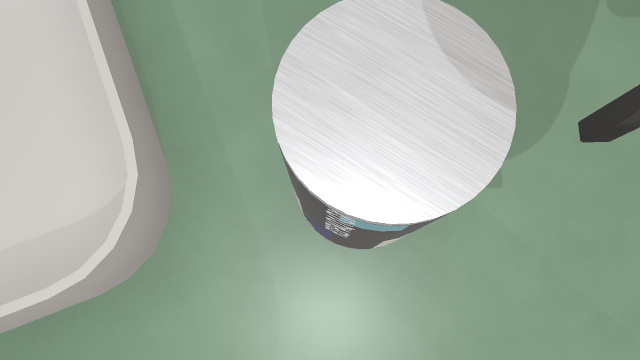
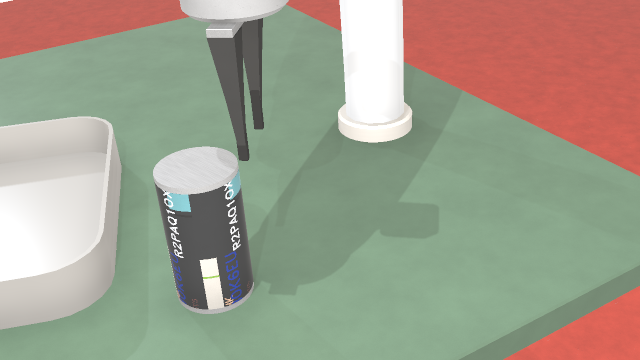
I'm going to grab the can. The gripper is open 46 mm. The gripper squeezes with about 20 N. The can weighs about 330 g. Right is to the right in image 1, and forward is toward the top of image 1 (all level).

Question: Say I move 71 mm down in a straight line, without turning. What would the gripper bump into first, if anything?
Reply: Nothing
